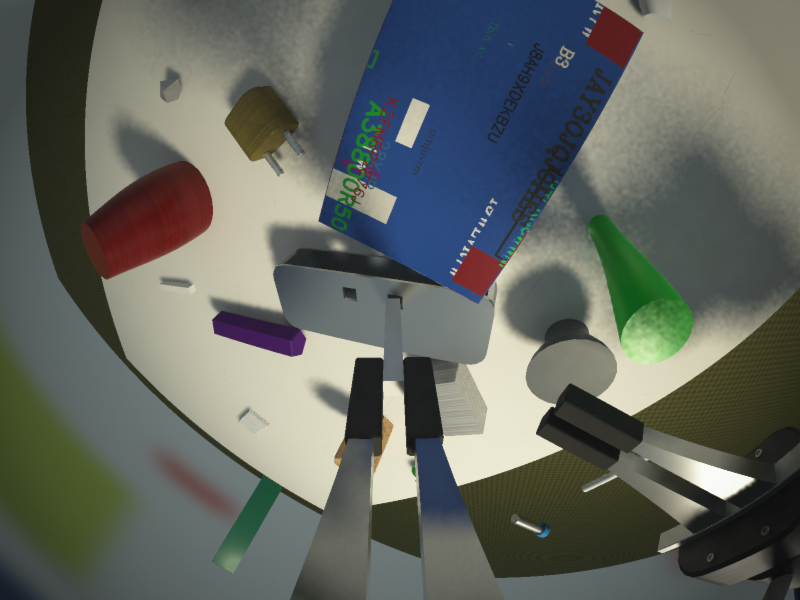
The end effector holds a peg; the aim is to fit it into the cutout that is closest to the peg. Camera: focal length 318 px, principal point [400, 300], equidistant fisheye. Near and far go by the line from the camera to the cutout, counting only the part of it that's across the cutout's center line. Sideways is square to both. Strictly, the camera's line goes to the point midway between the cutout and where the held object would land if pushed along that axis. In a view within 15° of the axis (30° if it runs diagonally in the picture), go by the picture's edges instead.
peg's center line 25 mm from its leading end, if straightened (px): [375, 334]
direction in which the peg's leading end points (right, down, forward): [-0.02, -0.45, 0.89]
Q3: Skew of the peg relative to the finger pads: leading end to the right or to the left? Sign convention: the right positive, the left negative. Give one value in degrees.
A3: 0.0
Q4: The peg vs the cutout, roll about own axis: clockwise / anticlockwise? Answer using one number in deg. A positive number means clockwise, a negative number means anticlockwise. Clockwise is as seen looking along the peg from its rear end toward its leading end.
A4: 0.6
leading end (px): [392, 304]
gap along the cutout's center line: 1.9 mm
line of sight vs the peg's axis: 27.7°
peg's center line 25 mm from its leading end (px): [393, 329]
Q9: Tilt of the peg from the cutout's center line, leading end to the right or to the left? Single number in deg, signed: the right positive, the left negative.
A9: -13.6
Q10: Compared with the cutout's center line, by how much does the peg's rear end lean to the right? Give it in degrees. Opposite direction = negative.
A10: 13.6
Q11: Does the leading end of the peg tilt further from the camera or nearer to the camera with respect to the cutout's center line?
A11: further
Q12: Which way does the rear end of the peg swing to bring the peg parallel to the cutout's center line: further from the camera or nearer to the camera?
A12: further
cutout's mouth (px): [395, 301]
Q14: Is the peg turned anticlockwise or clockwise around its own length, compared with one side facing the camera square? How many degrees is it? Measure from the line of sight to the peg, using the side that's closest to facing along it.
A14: 0.0°
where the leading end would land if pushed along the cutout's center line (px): [394, 302]
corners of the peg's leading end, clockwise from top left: [385, 298], [399, 298], [399, 310], [386, 310]
